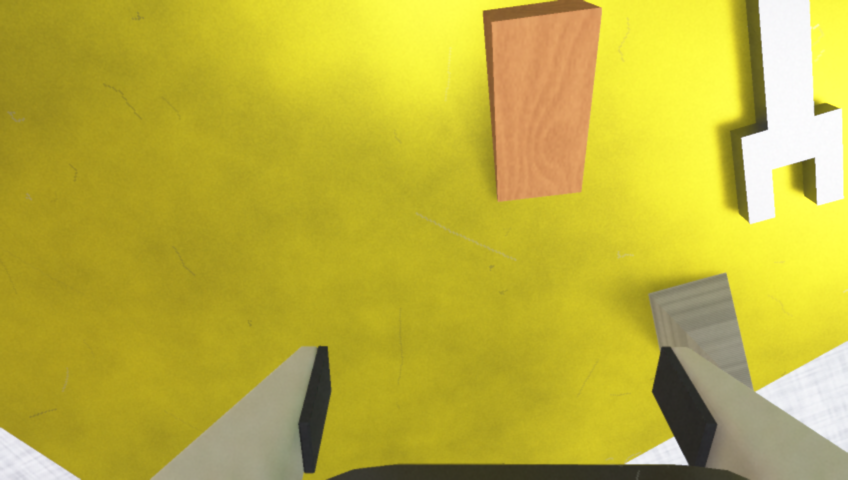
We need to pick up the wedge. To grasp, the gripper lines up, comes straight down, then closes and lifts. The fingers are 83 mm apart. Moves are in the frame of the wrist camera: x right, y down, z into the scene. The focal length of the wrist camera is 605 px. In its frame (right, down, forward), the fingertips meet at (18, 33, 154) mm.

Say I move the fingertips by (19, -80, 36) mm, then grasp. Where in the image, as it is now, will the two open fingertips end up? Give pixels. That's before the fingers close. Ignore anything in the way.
(409, 89) and (673, 90)

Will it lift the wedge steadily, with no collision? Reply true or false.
true
